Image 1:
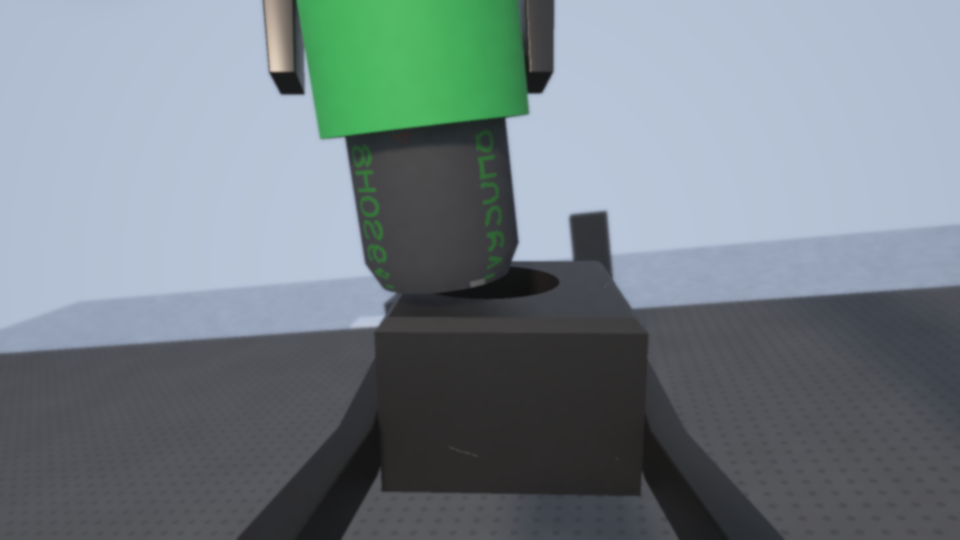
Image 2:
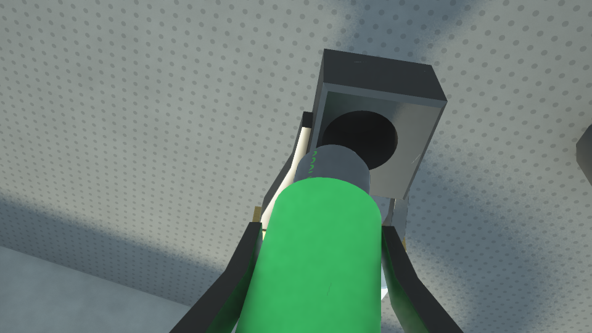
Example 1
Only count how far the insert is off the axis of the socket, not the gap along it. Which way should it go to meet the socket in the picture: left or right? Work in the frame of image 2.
Right
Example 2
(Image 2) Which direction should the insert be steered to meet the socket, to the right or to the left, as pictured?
It should be steered to the right.
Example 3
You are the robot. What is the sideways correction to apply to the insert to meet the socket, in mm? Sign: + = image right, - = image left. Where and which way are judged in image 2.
+11.0 mm
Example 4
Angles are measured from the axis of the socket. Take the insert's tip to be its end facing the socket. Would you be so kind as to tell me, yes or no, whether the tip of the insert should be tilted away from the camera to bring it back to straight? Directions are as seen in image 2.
No
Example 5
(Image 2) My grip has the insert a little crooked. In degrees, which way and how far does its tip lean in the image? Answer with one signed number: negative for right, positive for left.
-6°
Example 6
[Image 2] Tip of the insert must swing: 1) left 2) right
1
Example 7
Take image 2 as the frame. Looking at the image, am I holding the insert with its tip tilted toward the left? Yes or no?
No
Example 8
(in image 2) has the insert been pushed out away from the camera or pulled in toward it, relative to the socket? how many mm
pushed out away from the camera, 9.9 mm
